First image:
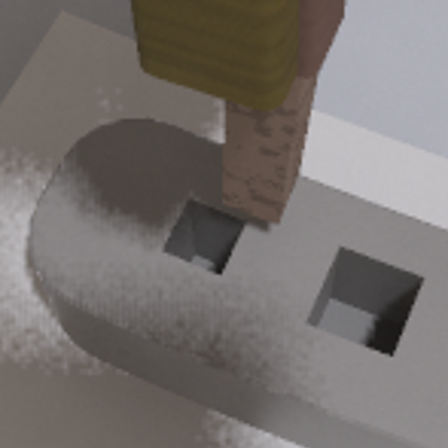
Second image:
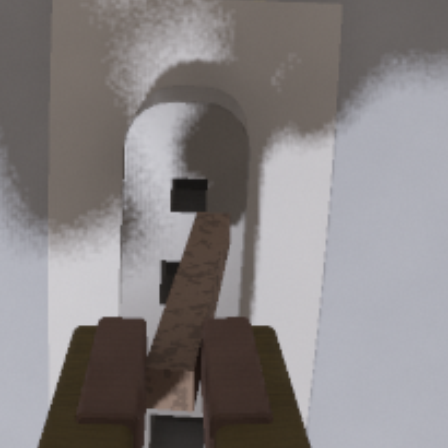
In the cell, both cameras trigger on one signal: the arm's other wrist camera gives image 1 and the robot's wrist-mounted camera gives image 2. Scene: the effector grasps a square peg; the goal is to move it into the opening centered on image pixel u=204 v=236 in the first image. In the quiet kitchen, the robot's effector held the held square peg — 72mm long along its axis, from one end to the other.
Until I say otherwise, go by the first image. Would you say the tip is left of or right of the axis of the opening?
right

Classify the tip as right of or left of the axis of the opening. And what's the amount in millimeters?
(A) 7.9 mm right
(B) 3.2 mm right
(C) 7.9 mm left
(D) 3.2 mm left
A

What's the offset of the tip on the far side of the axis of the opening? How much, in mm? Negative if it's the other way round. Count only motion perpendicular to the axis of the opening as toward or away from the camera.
3.6

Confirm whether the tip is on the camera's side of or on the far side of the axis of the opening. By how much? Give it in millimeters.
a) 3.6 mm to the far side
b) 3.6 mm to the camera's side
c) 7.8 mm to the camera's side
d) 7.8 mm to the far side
a

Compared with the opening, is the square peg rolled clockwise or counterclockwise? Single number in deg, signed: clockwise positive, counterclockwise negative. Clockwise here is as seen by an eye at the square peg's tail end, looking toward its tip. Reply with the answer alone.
-2

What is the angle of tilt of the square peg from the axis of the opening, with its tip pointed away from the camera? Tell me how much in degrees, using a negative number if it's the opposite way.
5

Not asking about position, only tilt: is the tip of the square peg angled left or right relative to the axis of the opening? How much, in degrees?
left, 1°
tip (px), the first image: (260, 188)
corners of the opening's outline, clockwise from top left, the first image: (189, 198), (247, 221), (220, 275), (161, 250)
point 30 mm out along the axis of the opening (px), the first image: (196, 135)
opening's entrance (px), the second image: (188, 195)
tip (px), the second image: (213, 228)
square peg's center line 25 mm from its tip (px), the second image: (201, 271)
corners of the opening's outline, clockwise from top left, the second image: (171, 177), (207, 179), (205, 213), (170, 211)
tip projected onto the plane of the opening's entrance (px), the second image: (214, 218)
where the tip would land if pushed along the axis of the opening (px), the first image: (260, 212)
